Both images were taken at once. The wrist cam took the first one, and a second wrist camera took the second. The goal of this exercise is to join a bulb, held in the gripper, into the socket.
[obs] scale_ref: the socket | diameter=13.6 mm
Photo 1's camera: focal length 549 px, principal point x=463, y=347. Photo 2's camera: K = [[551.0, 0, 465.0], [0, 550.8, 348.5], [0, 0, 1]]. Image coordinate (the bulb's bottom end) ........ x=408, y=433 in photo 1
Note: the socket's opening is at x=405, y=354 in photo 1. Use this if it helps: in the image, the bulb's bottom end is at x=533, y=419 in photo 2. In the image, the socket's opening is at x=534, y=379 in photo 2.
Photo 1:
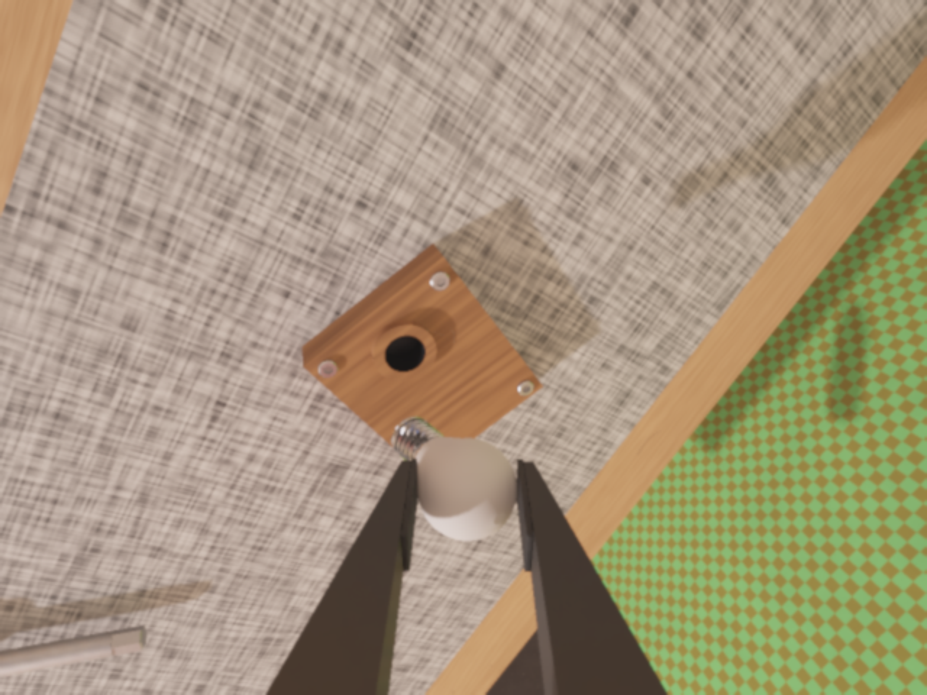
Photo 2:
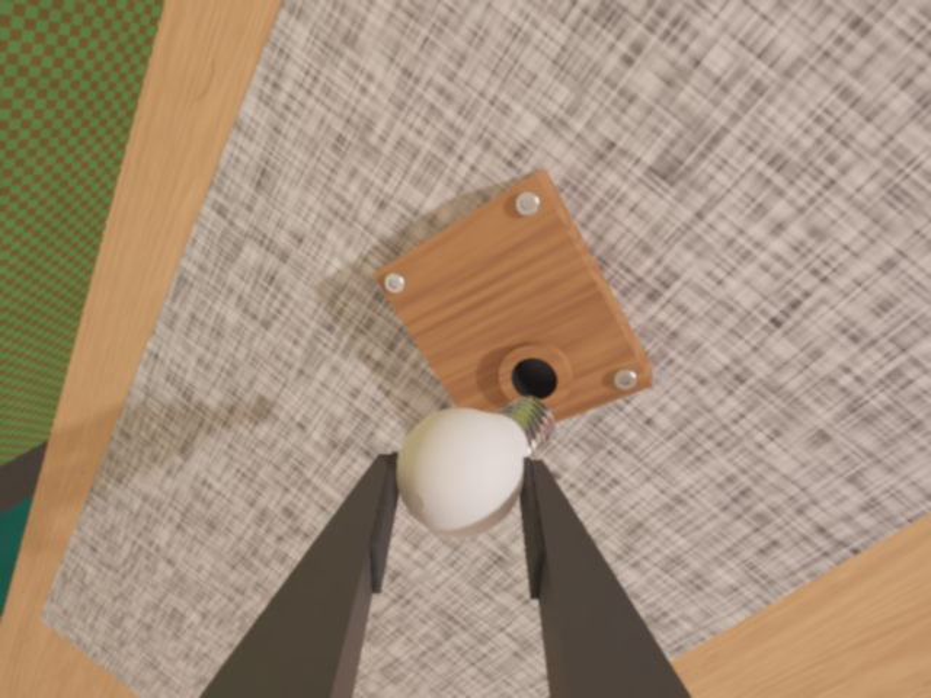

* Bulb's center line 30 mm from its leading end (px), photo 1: x=476, y=496
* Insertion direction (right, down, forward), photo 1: [-0.27, -0.46, 0.85]
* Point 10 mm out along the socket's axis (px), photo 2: x=527, y=395
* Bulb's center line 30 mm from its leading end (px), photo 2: x=447, y=479
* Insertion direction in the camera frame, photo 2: [0.29, -0.38, 0.88]
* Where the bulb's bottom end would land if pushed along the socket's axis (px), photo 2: x=555, y=361
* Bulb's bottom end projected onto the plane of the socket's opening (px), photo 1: x=389, y=374
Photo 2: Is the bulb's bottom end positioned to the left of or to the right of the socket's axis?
Right
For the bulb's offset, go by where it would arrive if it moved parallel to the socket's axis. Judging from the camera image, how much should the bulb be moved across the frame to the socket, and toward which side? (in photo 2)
3.7 mm toward the left
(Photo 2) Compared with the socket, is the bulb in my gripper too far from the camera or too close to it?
It's too close to the camera.
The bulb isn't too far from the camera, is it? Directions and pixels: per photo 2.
No, it isn't.
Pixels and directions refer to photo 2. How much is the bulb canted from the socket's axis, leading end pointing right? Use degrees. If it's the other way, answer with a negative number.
22
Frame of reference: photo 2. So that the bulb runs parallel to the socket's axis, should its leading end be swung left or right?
Left
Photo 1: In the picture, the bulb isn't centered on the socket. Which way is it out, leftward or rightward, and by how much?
Leftward, 6.8 mm
